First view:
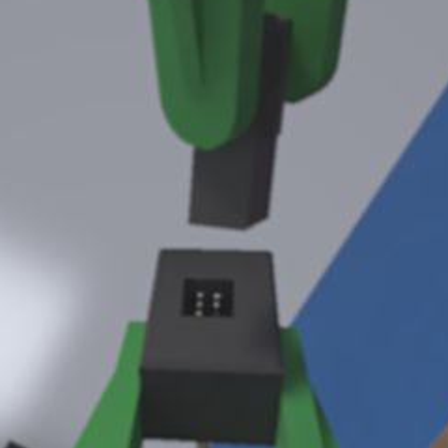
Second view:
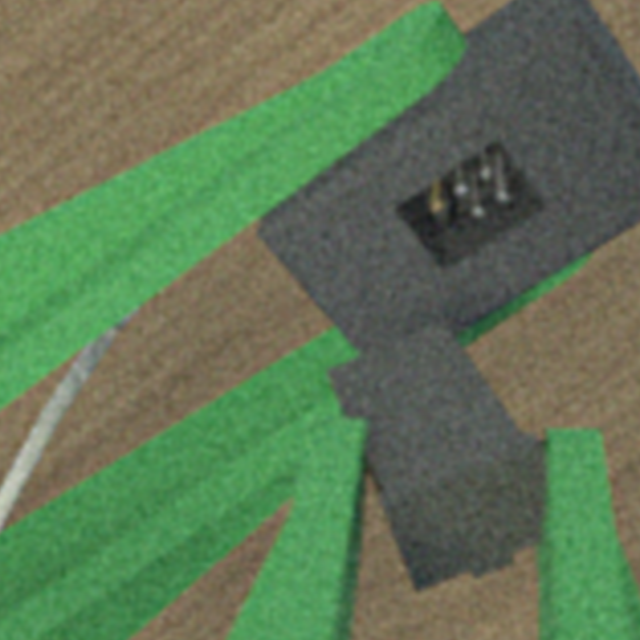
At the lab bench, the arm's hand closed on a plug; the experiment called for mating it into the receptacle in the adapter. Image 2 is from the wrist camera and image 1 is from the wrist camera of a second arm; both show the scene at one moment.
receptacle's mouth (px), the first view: (208, 297)
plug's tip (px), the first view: (229, 222)
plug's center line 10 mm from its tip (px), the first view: (236, 150)
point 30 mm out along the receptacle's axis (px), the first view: (214, 125)
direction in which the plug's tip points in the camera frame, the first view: [-0.04, 0.94, 0.35]
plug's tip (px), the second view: (397, 382)
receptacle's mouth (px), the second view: (470, 207)
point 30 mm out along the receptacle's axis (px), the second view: (478, 363)
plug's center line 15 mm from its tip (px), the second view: (438, 452)
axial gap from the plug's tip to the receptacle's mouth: 19.4 mm
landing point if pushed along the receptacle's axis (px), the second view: (399, 282)
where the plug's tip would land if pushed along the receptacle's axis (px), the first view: (223, 332)

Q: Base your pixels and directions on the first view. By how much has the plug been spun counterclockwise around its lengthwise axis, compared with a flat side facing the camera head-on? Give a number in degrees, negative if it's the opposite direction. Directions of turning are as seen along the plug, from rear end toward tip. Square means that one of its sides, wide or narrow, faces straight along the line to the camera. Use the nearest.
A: -17

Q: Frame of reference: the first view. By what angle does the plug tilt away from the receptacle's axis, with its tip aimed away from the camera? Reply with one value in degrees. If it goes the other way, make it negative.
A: -16

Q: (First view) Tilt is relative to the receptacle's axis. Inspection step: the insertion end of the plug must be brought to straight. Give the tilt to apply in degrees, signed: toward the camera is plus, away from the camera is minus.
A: -16°

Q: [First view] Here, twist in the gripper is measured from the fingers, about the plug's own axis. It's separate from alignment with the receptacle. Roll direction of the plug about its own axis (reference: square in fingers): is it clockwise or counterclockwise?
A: counterclockwise

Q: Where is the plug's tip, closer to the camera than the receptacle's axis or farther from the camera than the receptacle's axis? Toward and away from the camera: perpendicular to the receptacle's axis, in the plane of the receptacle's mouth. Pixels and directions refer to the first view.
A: closer

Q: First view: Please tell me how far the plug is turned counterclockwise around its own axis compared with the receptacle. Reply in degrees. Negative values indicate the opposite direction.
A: -19
